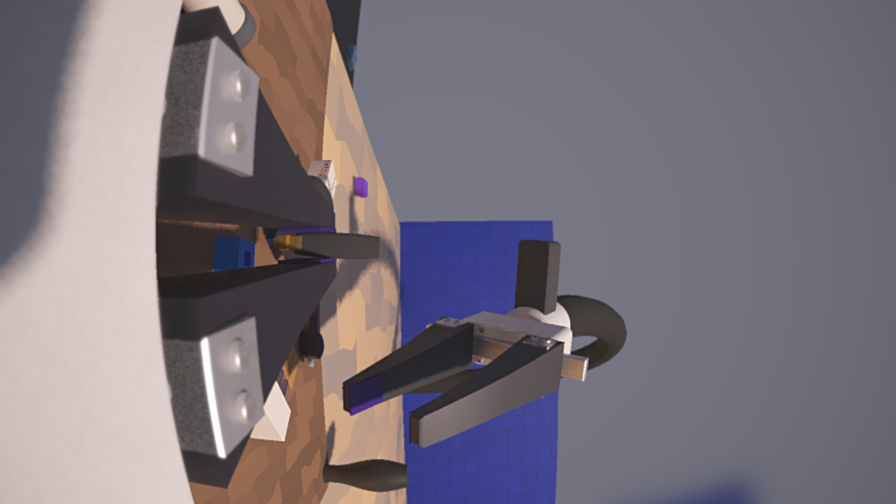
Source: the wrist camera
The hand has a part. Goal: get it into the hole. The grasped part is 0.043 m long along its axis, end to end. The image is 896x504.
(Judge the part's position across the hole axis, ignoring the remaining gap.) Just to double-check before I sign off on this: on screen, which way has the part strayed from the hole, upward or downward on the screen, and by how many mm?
Upward, 6.2 mm
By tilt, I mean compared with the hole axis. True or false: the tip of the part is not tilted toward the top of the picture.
False
